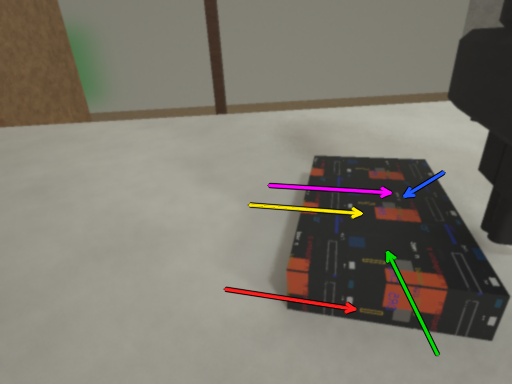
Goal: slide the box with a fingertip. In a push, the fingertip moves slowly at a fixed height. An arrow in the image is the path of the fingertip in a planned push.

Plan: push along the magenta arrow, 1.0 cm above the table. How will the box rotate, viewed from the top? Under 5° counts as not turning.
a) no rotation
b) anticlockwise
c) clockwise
c
